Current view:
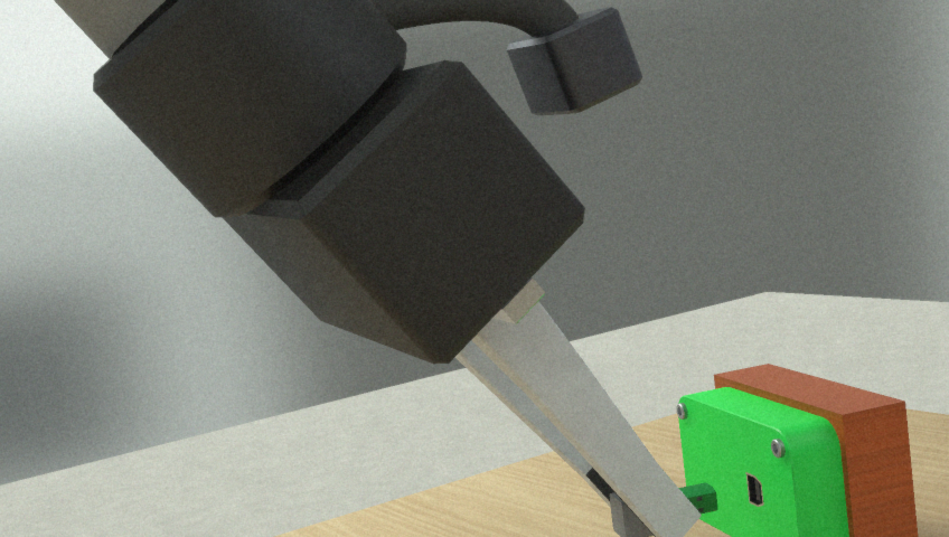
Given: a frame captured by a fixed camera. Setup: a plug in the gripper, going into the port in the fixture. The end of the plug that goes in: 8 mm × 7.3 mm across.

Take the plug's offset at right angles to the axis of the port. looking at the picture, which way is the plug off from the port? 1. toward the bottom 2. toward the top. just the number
2
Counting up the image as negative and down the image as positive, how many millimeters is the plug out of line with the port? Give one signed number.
-0.8 mm
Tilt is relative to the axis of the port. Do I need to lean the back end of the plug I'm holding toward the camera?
Yes.
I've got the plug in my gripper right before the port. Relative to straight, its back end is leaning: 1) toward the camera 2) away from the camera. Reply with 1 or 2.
2
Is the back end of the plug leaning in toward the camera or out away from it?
away
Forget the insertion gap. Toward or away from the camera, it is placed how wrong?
Too far away from the camera
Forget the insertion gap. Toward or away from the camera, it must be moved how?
Toward the camera
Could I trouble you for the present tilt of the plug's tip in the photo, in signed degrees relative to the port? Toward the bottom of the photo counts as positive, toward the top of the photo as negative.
+2°
